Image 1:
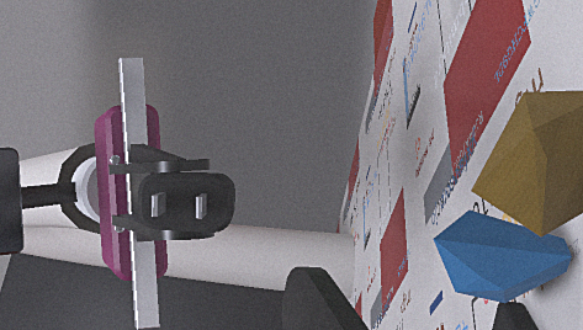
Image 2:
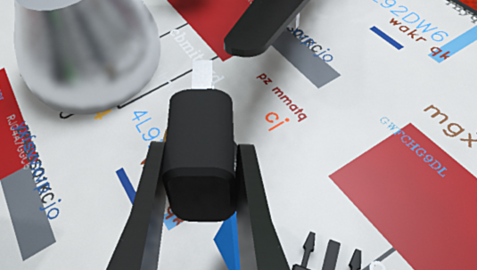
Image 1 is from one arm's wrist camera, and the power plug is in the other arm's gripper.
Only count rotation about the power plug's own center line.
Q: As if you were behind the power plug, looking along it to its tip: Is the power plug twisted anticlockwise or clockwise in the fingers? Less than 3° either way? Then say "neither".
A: Anticlockwise
